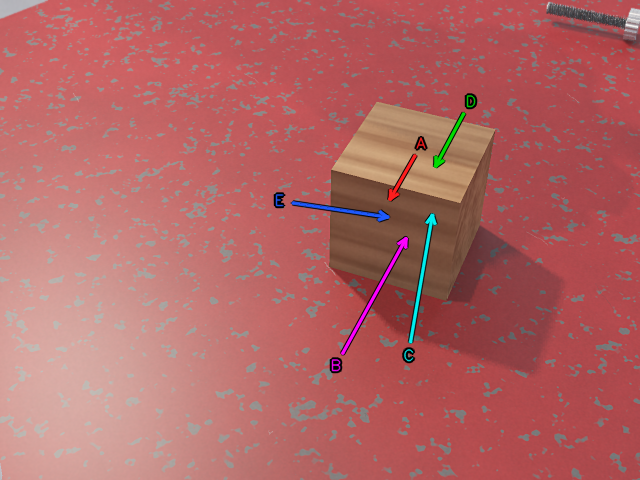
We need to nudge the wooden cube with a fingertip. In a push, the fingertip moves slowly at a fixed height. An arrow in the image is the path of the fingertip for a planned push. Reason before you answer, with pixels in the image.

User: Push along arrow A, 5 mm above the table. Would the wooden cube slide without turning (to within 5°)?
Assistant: Center of mass: [410, 199]
Path: [414, 155] to [390, 199]
Looking along the push, its line passes 12 mm right of the center of mass.
Pushing on the right turns it counterclockwise.
Answer: No.
